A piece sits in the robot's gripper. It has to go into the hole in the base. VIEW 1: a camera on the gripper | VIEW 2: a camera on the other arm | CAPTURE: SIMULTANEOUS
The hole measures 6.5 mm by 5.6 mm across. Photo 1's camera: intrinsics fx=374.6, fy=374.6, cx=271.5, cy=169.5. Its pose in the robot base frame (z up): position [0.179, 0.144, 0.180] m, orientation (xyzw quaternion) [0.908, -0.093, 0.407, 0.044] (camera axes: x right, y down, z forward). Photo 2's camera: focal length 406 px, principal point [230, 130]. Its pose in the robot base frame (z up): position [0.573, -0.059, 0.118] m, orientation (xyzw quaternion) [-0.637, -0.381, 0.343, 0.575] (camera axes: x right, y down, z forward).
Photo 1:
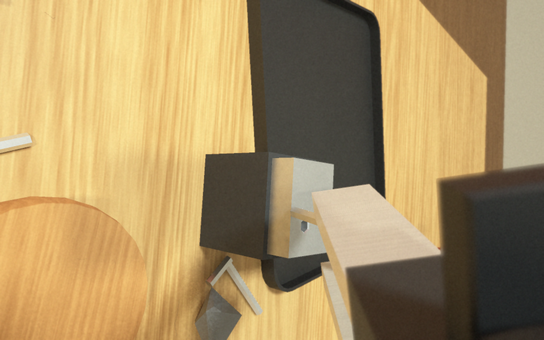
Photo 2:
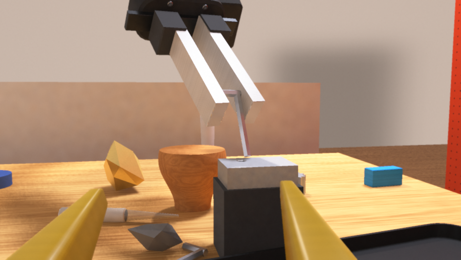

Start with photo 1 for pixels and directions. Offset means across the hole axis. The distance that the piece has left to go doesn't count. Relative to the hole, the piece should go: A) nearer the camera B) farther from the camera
B

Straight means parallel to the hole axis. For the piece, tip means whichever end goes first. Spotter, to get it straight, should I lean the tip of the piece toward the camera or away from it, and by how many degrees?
Toward the camera, 20°

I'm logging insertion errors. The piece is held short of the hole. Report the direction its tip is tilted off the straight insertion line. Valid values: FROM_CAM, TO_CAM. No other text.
FROM_CAM

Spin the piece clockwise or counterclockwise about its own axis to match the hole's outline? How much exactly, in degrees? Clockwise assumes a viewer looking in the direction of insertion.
Unclear from this view: somewhere between 50 deg clockwise and 14 deg clockwise. I'd look again from closer, or from another side.

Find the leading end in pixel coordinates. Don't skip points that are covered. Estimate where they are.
[294, 211]

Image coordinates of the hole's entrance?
[305, 226]

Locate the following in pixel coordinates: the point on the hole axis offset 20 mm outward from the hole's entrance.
[339, 230]

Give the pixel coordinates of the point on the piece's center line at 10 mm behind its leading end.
[305, 215]

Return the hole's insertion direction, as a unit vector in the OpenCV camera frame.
[-0.75, 0.00, 0.66]

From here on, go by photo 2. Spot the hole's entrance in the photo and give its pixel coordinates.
[241, 160]

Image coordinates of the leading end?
[247, 156]

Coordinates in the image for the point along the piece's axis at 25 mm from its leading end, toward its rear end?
[241, 124]

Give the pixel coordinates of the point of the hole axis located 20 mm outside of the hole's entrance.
[241, 133]

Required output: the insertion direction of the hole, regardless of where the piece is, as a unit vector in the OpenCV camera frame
[0.00, 0.99, 0.10]

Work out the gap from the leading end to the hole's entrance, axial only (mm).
1

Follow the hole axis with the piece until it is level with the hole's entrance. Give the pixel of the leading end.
[247, 158]

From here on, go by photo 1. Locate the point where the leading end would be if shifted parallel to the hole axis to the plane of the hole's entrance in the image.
[292, 211]

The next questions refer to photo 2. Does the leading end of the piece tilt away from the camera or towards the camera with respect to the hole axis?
towards

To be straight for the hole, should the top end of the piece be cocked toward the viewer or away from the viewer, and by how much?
Toward the viewer, 19°
